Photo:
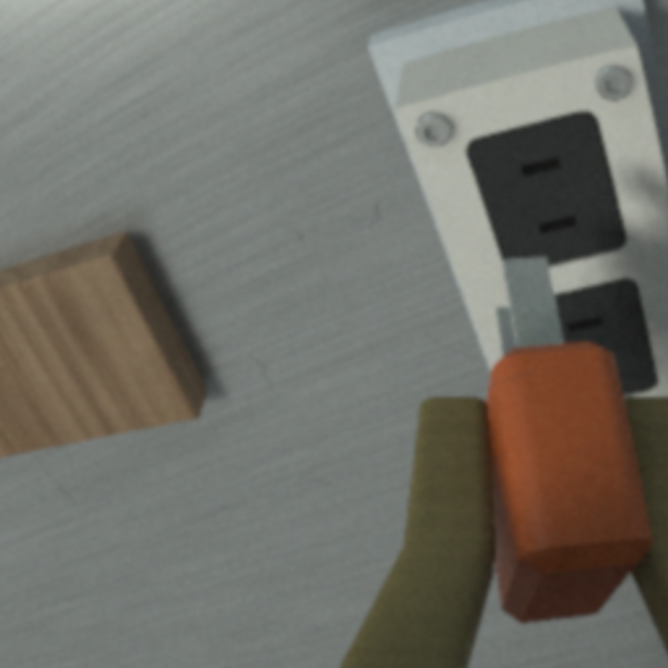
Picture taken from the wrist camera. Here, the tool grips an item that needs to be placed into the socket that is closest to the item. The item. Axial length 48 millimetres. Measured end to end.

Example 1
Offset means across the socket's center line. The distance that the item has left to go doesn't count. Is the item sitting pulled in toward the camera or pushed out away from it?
Pulled in toward the camera, 5.3 mm.

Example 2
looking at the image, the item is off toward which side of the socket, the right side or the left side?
the left side

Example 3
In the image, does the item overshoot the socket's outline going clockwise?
Yes.

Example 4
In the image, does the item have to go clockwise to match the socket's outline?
No.

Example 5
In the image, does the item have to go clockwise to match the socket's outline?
No.

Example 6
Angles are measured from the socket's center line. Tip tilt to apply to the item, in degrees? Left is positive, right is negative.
-4°

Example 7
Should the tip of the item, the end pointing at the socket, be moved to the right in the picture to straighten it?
Yes

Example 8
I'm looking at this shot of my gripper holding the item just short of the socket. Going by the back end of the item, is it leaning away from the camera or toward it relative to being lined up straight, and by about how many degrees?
Away from the camera, 24°

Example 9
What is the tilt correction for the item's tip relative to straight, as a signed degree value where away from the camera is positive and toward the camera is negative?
+24°
